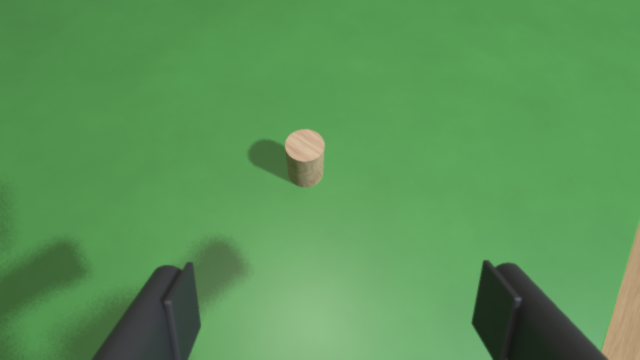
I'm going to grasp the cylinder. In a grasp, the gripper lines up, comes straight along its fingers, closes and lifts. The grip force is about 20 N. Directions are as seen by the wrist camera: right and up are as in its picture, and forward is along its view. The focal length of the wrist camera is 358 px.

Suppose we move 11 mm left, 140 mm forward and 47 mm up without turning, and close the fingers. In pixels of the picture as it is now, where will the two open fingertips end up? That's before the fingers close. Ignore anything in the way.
(252, 159) and (370, 159)

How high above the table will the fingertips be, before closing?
15 mm

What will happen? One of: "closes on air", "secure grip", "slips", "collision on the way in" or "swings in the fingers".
secure grip

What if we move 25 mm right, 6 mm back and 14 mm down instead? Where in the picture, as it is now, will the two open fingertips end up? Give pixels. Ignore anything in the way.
(283, 354) and (578, 350)

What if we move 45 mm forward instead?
(235, 259) and (428, 258)
